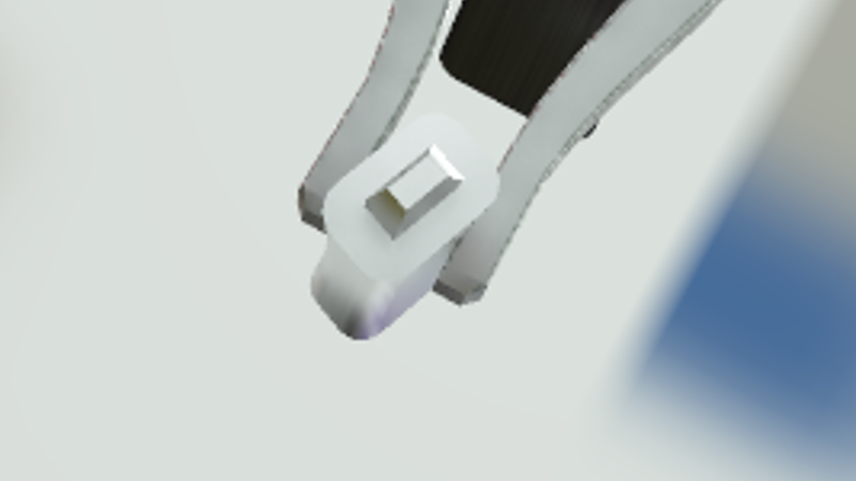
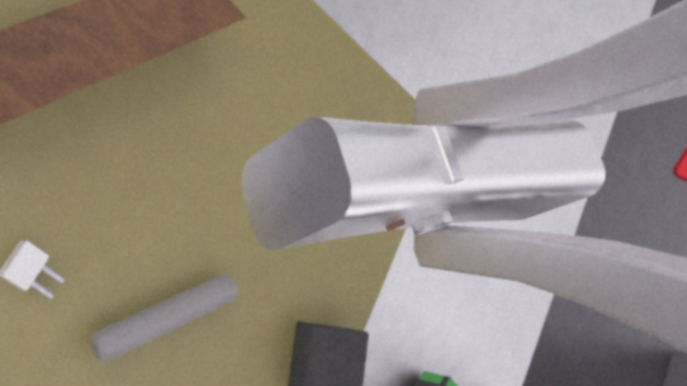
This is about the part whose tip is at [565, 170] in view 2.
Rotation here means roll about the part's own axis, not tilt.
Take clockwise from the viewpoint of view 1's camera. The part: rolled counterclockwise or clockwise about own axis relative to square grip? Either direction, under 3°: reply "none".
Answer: clockwise

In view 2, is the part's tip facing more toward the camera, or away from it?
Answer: away

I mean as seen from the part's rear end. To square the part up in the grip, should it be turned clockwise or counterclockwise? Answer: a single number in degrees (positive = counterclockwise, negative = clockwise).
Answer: -21

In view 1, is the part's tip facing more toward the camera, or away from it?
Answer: toward
